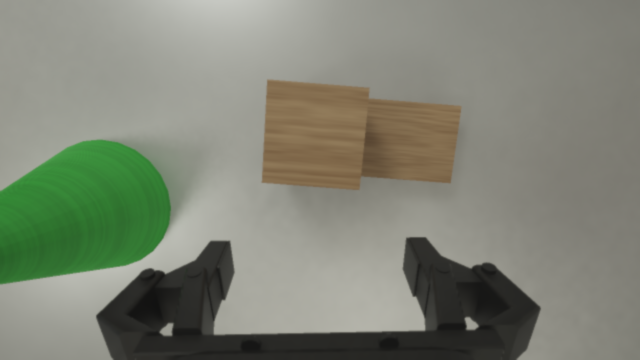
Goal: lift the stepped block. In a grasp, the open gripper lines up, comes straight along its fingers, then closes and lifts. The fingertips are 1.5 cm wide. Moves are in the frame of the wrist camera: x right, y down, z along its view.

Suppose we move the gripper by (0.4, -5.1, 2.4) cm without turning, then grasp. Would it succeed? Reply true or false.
true

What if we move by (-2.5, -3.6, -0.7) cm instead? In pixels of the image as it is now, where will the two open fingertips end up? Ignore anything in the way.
(160, 165) and (341, 162)

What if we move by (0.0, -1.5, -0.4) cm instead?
(230, 220) and (406, 217)
